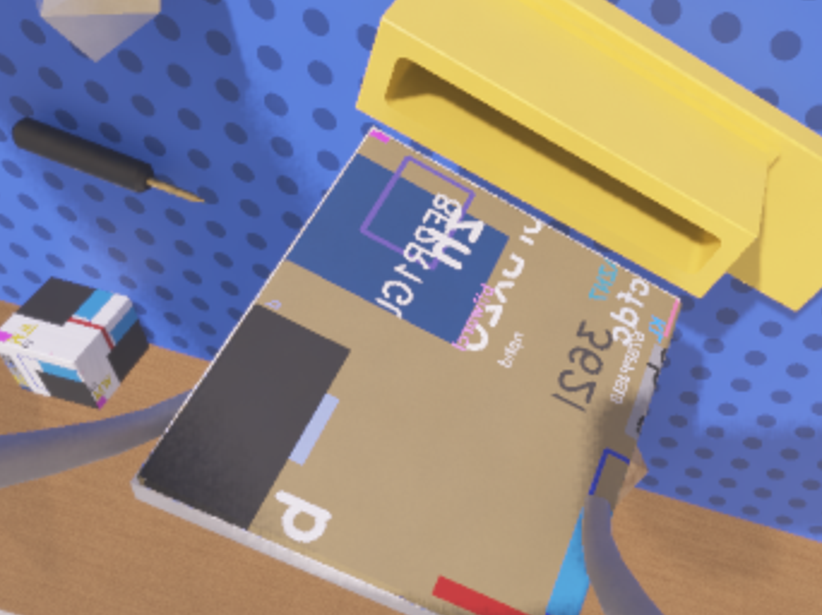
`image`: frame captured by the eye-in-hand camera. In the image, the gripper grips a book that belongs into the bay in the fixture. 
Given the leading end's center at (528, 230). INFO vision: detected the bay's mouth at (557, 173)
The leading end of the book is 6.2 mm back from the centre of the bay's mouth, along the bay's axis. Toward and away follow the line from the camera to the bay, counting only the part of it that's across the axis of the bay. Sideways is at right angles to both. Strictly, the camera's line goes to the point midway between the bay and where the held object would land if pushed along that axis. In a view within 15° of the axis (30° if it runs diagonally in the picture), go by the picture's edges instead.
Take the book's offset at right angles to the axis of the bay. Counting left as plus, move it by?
-1.1 mm

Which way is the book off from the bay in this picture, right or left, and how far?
Left, 1.1 mm

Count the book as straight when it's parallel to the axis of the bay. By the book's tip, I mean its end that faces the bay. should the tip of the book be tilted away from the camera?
yes

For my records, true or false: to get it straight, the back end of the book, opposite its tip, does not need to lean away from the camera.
True

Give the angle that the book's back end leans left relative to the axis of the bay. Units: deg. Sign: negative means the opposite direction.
2.0

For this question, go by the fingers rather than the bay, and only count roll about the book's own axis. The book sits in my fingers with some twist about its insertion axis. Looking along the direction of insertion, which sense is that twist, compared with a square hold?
Clockwise

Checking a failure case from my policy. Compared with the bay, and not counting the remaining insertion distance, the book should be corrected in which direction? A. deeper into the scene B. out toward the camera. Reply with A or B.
B
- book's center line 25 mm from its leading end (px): (489, 310)
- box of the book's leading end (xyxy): [367, 127, 682, 319]
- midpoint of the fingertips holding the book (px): (402, 452)
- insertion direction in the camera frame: [0.22, -0.74, 0.63]
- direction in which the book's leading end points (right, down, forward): [0.31, -0.81, 0.49]
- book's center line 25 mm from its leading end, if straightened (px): (497, 301)
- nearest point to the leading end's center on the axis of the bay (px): (551, 189)
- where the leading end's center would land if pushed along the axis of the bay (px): (534, 214)
